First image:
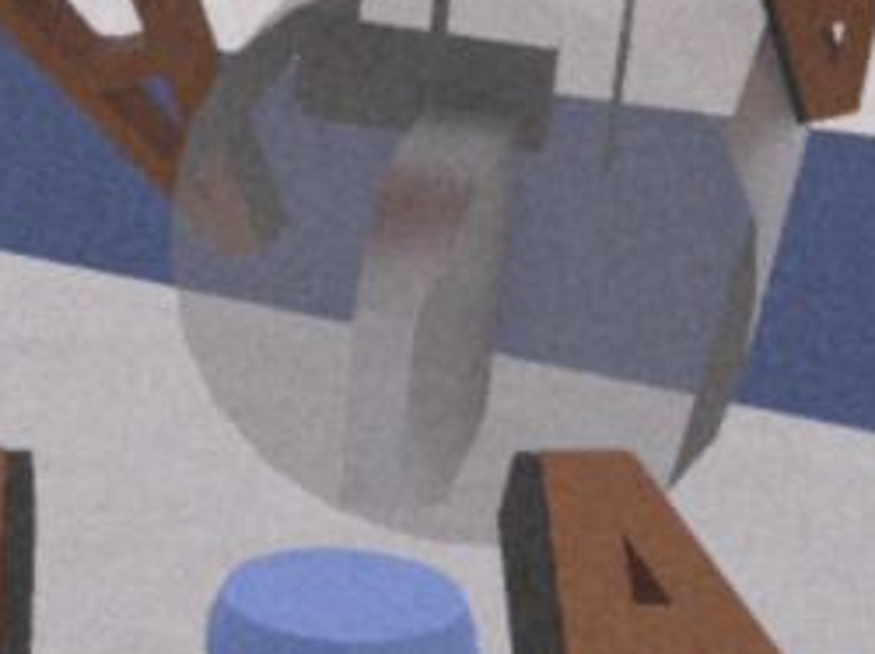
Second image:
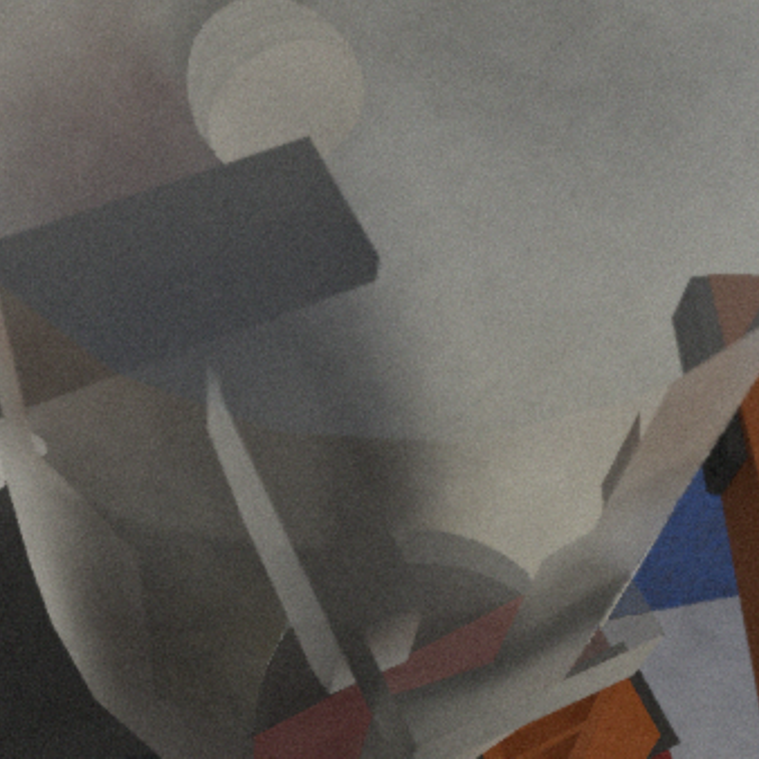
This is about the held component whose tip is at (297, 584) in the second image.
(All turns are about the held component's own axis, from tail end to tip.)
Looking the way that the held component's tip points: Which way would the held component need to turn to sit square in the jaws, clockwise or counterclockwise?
Clockwise
